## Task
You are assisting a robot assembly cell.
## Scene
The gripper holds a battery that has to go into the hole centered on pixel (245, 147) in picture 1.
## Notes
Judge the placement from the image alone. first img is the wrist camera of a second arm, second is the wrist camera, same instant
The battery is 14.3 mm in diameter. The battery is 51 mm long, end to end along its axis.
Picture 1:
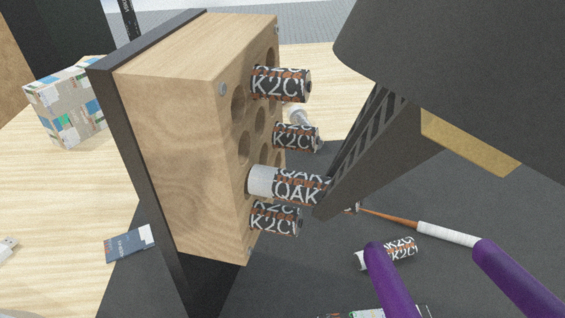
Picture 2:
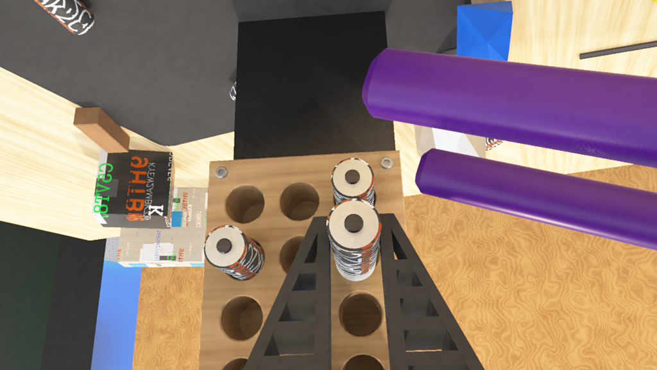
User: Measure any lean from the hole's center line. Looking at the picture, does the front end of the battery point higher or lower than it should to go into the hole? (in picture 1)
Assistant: higher
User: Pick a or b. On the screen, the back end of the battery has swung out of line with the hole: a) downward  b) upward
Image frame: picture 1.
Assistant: a
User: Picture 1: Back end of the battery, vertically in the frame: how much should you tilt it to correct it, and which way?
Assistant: 2°, up
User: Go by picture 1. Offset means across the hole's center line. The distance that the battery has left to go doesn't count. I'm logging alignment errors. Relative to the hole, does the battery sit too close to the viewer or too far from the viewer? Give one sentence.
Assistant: It sits too far from the viewer.
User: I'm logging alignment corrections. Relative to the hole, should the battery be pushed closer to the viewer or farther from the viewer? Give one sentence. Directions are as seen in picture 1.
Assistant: It should be pushed closer to the viewer.
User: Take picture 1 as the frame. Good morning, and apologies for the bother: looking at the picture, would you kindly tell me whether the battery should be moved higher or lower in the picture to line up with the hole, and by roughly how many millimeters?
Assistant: Higher, by 13 mm
